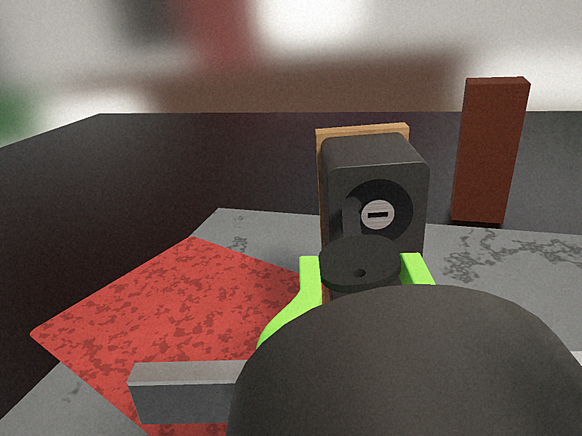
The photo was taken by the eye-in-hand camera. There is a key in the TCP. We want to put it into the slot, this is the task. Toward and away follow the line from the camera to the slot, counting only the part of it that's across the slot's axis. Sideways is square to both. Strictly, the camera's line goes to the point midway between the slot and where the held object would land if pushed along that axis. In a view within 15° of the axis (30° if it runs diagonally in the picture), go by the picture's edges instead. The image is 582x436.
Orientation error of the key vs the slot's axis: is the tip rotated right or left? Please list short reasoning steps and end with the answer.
Tip at [351, 199]
50 mm back along its center line: [359, 275]
If it were straight, that would be at [373, 269]
The difference has a component of 14.9 px left
At about 3.34 px/mm, that's 14.9 / 3.34 = 4.5 mm
Its back end leans asin(4.5 / 50) = 5° that way, so its tip points right
So: Right

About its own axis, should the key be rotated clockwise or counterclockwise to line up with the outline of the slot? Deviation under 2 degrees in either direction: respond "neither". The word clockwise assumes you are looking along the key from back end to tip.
Clockwise

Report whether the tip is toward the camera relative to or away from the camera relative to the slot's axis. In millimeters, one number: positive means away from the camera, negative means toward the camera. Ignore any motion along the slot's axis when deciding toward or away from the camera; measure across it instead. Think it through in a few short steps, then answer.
Tip at [351, 199], slot at [377, 214]
Gap along the axis ≈ 5.5 mm
Pushed straight in, it lands at [349, 193]
Its miss has a component of 29.3 px toward the camera
Scale that way ≈ 2.06 px/mm
Offset = 29.3 / 2.06 = 14.2 mm
So: -14.2

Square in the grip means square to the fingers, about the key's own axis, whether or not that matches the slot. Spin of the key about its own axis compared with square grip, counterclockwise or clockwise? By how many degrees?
Counterclockwise, 10 degrees

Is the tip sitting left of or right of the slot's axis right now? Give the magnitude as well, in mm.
Left, 8.0 mm

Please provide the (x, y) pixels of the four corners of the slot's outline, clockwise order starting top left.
[367, 213], [388, 211], [387, 216], [367, 218]

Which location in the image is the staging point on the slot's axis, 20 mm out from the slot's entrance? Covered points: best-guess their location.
[387, 238]

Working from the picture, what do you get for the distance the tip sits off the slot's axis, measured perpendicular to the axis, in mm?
16.3 mm
